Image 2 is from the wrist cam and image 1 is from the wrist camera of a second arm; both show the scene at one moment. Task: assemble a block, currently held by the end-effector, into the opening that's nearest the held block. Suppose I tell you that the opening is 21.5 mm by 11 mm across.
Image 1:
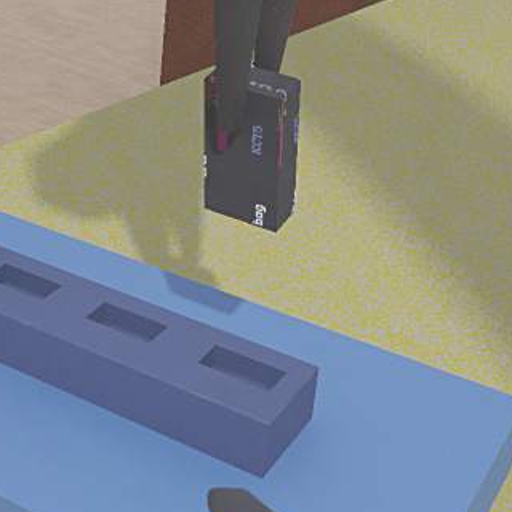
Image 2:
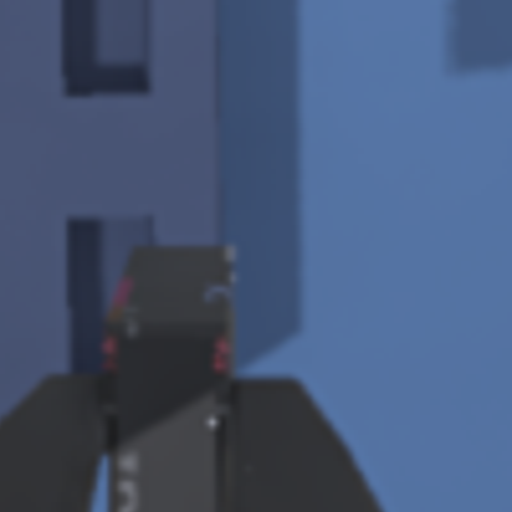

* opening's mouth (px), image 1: x=241, y=367
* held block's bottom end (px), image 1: x=248, y=212
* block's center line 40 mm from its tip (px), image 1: x=252, y=80
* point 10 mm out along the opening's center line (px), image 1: x=245, y=336
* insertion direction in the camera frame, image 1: [-0.03, 0.93, 0.37]
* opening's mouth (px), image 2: x=112, y=302
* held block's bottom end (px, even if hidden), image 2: x=184, y=342
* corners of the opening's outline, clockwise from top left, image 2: x=65, y=218, x=154, y=215, x=158, y=383, x=69, y=387
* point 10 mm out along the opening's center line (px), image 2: x=122, y=317
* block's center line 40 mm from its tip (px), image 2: x=166, y=439
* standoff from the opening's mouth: 45 mm
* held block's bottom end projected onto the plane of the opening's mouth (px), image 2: x=129, y=270
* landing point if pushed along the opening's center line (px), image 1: x=232, y=358
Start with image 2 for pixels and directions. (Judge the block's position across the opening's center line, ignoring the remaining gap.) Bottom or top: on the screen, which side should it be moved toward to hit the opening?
bottom
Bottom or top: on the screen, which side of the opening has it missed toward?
top
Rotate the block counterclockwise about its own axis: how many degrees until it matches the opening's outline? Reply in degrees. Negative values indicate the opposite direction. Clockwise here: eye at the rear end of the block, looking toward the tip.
1
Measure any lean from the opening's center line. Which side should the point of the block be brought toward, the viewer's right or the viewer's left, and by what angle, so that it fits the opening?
The viewer's left, 11°
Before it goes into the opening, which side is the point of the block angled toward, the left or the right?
It's angled toward the right.
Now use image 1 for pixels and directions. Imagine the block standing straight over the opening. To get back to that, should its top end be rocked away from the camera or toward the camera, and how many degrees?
Away from the camera, 10 degrees.
